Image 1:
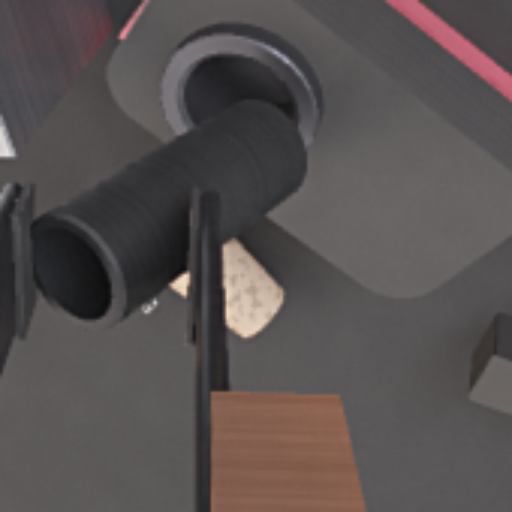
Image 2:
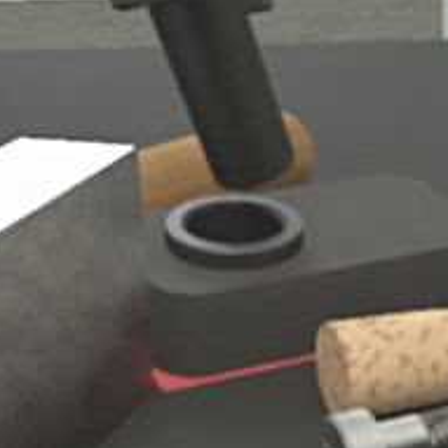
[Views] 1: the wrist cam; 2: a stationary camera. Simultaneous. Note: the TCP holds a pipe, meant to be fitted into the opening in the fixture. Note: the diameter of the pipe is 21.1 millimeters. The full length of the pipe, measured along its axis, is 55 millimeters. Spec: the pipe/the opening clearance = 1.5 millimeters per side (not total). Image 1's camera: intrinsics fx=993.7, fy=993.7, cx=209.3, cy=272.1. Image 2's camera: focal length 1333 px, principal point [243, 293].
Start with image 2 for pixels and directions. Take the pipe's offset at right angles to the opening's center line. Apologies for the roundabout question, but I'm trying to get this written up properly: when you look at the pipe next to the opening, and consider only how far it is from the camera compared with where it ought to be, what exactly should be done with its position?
Move it closer to the camera
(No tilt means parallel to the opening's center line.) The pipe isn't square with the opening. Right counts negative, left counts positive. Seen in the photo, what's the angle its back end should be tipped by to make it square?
-18.1°
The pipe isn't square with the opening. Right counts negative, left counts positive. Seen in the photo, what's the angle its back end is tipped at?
18.1°
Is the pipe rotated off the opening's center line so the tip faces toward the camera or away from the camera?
away
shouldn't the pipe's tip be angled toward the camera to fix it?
yes
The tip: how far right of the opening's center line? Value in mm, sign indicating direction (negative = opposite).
+4.7
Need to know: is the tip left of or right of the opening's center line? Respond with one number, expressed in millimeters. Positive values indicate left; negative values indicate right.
-4.7
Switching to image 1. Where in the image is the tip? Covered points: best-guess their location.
[261, 151]
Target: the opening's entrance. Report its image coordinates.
[236, 109]
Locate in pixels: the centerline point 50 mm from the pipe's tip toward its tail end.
[91, 262]
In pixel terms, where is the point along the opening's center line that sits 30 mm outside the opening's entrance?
[188, 200]
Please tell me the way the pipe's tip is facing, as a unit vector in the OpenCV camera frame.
[0.58, -0.44, 0.68]
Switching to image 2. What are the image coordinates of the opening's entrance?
[234, 221]
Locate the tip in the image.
[254, 165]
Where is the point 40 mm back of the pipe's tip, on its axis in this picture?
[201, 20]
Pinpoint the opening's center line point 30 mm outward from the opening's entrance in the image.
[234, 103]
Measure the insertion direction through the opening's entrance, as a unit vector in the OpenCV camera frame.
[-0.01, 0.89, 0.46]
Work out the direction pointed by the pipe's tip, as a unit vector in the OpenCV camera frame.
[0.30, 0.77, 0.57]
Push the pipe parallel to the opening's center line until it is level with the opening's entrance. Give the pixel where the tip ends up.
[253, 209]
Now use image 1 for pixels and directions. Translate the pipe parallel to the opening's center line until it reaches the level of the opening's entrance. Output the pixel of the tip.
[277, 116]
